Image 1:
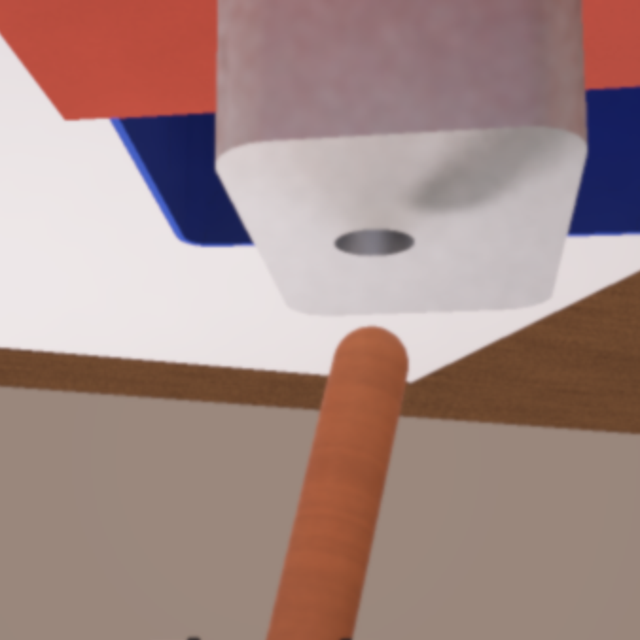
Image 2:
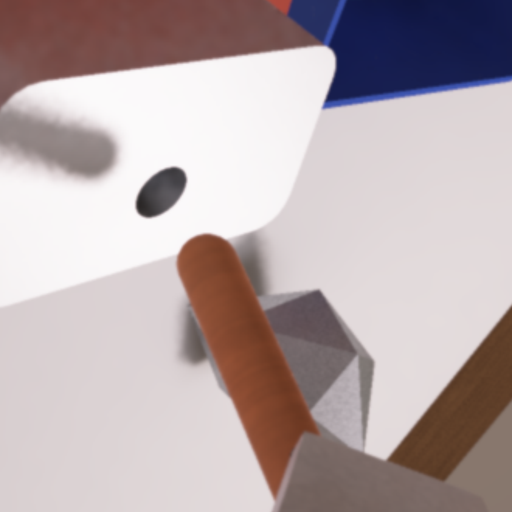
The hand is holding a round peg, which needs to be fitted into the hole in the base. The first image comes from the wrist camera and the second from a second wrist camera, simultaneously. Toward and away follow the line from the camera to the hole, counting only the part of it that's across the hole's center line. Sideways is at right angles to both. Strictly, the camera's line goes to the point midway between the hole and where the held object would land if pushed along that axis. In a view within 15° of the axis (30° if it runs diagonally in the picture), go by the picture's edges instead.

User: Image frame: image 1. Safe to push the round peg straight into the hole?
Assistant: No. Swing the round peg's tail end 11° right and 15° farther from the camera, pivoting on its tip. Shift the round peg 1.8 mm farther from the camera. Then slide it straight in.
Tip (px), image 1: (377, 332)
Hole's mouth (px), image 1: (374, 243)
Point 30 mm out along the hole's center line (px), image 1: (376, 611)
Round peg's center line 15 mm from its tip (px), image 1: (339, 504)
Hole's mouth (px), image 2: (161, 192)
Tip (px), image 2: (197, 240)
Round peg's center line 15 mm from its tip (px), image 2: (252, 365)
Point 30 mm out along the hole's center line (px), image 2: (359, 382)
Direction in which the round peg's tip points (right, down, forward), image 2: [-0.42, -0.79, 0.44]
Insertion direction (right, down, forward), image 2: [-0.68, -0.62, 0.38]
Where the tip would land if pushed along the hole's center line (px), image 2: (148, 193)
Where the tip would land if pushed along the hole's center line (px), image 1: (377, 235)

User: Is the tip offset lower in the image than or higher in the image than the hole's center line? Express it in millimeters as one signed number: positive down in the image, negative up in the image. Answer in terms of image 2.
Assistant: 1.0

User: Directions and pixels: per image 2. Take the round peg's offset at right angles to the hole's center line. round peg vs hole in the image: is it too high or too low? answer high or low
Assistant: low
